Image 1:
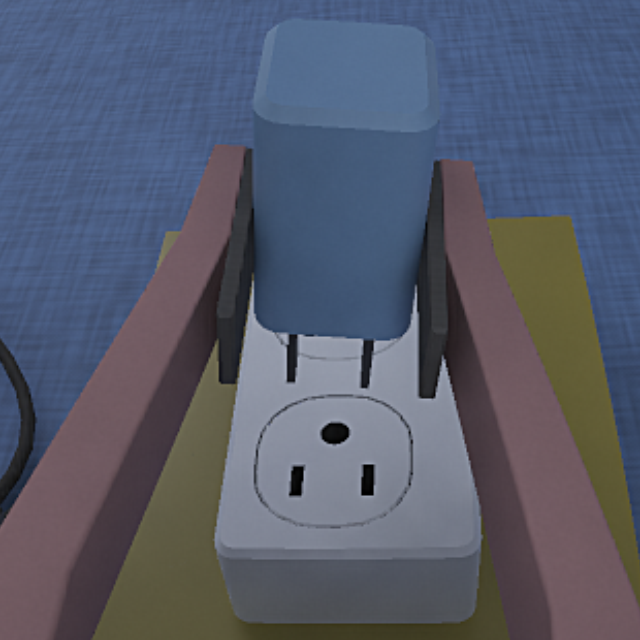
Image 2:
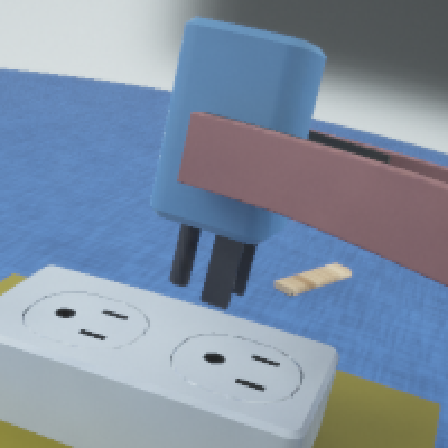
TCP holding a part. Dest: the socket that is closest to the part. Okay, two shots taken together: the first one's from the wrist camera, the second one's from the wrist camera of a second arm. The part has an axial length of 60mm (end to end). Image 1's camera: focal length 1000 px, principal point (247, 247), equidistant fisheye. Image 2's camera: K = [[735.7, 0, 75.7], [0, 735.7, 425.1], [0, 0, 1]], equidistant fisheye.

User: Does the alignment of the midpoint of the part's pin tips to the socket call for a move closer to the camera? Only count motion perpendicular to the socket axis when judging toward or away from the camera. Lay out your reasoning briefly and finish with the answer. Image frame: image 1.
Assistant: Image 1: lower end at (330, 351), socket at (333, 457)
Image 2: lower end at (201, 291), socket at (237, 365)
Let g be the gap along the axis, d the offset away from image 1's camera, and s the offset to the right in image 1
s ≈ 1.5 mm
In image 1 it looks 18.8 mm out along the axis: 0.63 g + 0.78 d = 18.8
In image 2 it looks 15.1 mm out along the axis: 0.87 g + 0.04 d + 0.49 s = 15.1
Solving: g = 16.0 mm, d = 11.2 mm
Final answer: Yes

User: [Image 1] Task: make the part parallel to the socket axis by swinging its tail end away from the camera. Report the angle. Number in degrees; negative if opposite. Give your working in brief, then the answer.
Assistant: If it were straight, the part would be seen about 45° from end-on
It's seen about 42° from end-on
Its tail end leans 45 - 42 = 3° closer to the camera, so its lower end points farther from the camera
Final answer: 3

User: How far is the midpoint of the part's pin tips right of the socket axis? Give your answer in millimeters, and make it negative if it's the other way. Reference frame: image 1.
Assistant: 1.5

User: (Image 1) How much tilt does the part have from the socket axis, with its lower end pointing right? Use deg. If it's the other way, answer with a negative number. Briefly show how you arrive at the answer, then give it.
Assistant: Lower end at (330, 351)
50 mm back along its center line: (345, 119)
If it were straight, that would be at (302, 110)
The difference has a component of 41.6 px right
At about 6.86 px/mm, that's 41.6 / 6.86 = 6.1 mm
Its tail end leans asin(6.1 / 50) = 7° that way, so its lower end points left
Final answer: -7
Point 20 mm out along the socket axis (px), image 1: (325, 383)
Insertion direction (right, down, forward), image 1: [0.13, 0.77, 0.62]
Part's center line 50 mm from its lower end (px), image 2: (250, 75)
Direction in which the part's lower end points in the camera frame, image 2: [-0.16, 0.85, 0.50]
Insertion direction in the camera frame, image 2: [-0.05, 0.81, 0.58]
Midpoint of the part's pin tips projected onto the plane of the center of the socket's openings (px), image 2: (192, 351)
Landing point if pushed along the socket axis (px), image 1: (336, 410)
